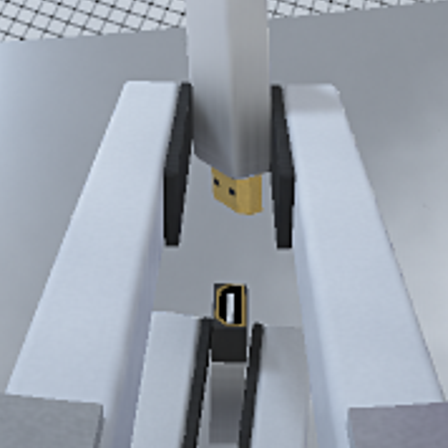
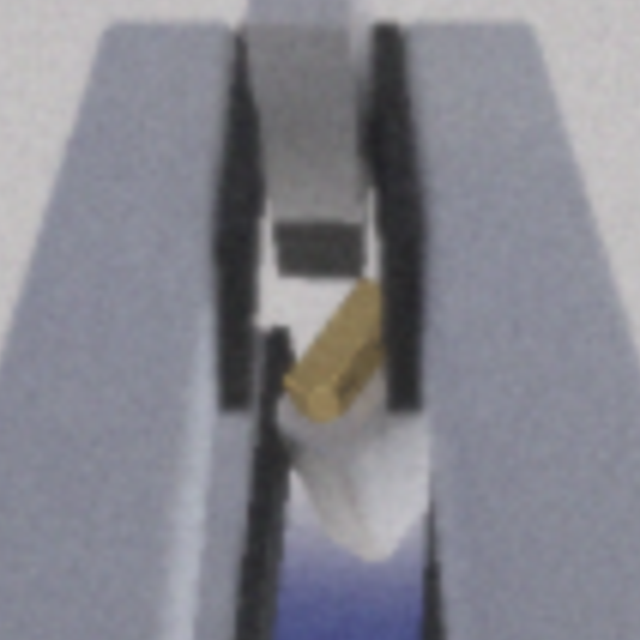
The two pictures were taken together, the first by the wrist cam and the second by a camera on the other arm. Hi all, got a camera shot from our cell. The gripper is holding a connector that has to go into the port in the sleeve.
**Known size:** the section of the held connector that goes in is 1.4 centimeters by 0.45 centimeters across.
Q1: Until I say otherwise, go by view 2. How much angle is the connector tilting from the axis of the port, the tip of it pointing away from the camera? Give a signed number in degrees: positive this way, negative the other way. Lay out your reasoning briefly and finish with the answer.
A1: Tip at [341, 336]
30 mm back along its center line: [375, 441]
If it were straight, that would be at [352, 458]
The difference has a component of 14.3 px away from the camera
At about 7.79 px/mm, that's 14.3 / 7.79 = 1.8 mm
Its tail end leans asin(1.8 / 30) = 3° that way, so its tip points towards the camera
Answer: -3

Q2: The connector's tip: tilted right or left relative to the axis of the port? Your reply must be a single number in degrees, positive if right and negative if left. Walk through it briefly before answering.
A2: Tip at [341, 336]
30 mm back along its center line: [375, 441]
If it were straight, that would be at [352, 458]
The difference has a component of 24.8 px right
At about 8.83 px/mm, that's 24.8 / 8.83 = 2.8 mm
Its tail end leans asin(2.8 / 30) = 5° that way, so its tip points left
Answer: -5

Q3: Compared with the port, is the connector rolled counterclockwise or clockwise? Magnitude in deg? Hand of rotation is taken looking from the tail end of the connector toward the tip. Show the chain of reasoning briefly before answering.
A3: Across its tip, its midline runs from [301, 390] to [380, 283]
Matched to the port, that would run from [336, 400] to [345, 274]
So it's rolled about 31° counterclockwise
Answer: 31 degrees counterclockwise
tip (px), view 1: [234, 203]
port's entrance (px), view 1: [230, 304]
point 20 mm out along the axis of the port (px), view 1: [233, 227]
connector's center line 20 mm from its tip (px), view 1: [230, 111]
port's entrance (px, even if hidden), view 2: [329, 200]
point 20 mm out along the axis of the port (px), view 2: [338, 308]
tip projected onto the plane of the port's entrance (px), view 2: [329, 200]
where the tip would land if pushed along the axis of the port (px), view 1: [230, 304]
